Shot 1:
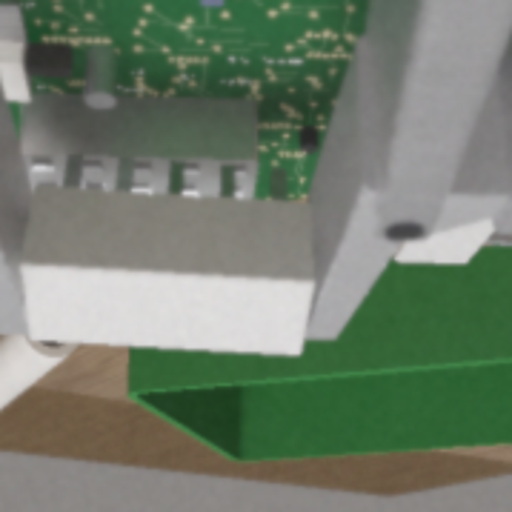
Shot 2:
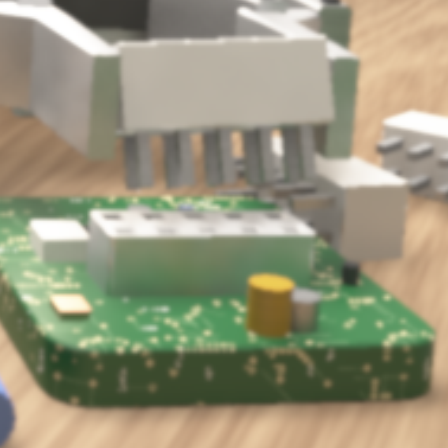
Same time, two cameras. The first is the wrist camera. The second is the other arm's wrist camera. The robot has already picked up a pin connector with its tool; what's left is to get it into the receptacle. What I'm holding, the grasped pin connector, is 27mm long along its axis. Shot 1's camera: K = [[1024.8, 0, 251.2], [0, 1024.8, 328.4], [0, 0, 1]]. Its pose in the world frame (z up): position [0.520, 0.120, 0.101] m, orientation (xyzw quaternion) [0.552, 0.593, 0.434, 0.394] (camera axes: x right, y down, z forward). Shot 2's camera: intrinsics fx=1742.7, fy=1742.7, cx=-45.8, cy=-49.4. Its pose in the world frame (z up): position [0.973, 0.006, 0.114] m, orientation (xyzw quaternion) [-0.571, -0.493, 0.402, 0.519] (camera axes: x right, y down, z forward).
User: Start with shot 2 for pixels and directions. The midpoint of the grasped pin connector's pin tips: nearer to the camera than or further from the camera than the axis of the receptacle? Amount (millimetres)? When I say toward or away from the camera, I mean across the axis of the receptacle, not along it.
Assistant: further, 9.4 mm
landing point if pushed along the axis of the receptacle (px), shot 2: [219, 210]
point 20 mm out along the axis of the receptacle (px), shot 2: [209, 116]
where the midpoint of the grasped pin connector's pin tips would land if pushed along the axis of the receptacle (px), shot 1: [177, 157]
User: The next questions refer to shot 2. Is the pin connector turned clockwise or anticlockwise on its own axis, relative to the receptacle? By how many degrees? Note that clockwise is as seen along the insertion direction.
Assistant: 0 degrees
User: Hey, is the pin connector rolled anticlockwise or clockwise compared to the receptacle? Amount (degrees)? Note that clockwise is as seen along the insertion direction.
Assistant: 0 degrees
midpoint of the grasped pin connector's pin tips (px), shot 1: [177, 185]
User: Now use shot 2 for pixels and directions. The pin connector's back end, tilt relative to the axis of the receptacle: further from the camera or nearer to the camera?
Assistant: further
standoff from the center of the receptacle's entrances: 4.9 mm
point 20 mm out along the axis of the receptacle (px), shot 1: [137, 289]
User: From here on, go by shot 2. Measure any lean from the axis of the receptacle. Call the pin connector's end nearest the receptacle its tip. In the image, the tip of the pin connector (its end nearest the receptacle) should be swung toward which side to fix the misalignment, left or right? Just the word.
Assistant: left
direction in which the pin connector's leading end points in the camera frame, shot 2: [0.06, 0.98, -0.19]
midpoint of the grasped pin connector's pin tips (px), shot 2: [220, 185]
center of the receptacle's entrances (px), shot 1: [140, 178]
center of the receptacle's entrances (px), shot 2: [201, 222]
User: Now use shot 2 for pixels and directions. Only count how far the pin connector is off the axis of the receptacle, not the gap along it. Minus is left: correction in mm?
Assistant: -3.0 mm
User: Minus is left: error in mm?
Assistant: 3.0 mm
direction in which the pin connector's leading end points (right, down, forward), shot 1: [0.01, -0.79, 0.62]
